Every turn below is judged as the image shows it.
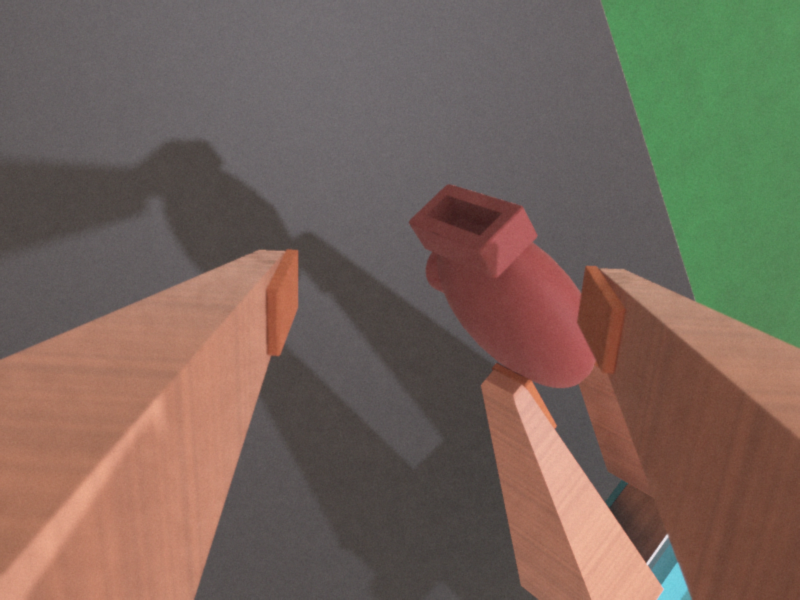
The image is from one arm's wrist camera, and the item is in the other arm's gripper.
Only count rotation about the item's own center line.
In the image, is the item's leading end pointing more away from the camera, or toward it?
toward
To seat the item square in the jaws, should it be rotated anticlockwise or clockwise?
anticlockwise
